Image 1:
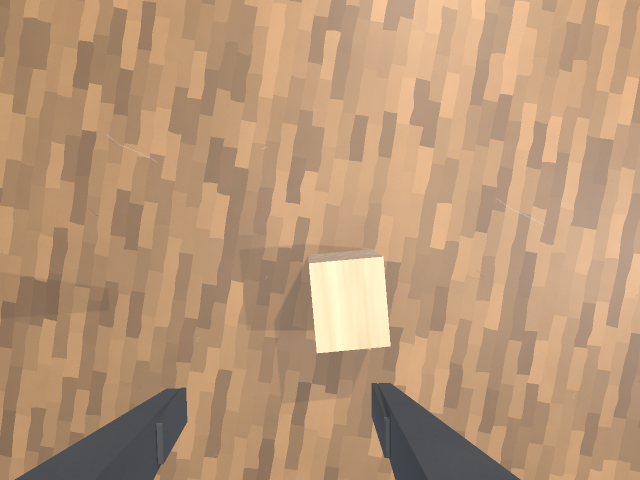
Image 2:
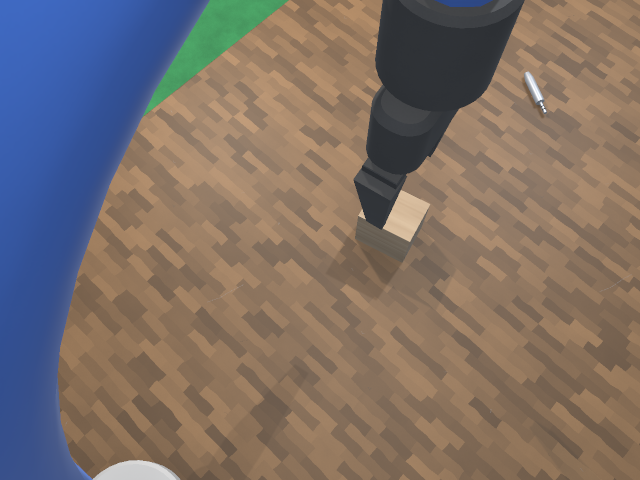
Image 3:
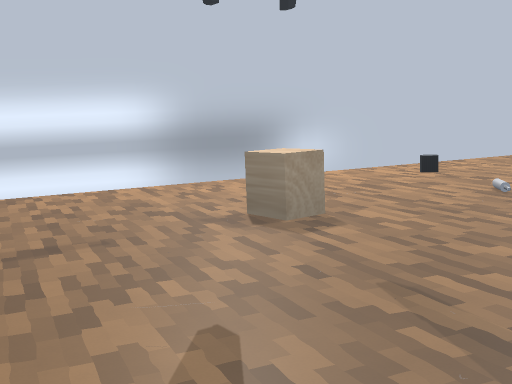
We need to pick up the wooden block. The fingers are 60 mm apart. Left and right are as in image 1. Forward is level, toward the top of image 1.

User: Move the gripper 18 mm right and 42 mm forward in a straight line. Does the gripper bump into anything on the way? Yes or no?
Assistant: No
